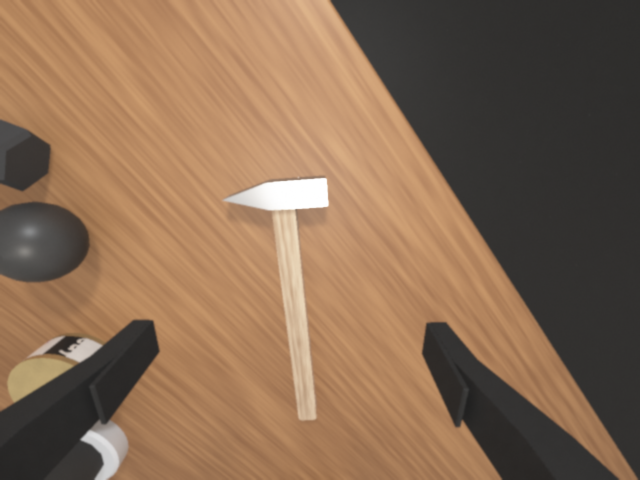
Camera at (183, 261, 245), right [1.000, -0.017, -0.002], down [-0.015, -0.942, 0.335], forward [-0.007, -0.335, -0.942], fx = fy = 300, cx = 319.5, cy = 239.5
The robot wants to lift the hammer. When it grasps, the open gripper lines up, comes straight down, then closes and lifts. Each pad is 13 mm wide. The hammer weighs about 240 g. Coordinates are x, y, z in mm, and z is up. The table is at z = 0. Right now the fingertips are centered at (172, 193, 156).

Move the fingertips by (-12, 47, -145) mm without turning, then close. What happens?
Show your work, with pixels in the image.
Open fingertips: (227, 162) and (351, 164)
Their height above the table: 12 mm
Way in: clear.
Between the pads: nothing. They close 3 mm to the side of it.
Answer: The fingers miss it, and close on air.

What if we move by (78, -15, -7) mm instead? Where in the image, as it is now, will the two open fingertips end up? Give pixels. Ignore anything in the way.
(372, 354) and (614, 356)
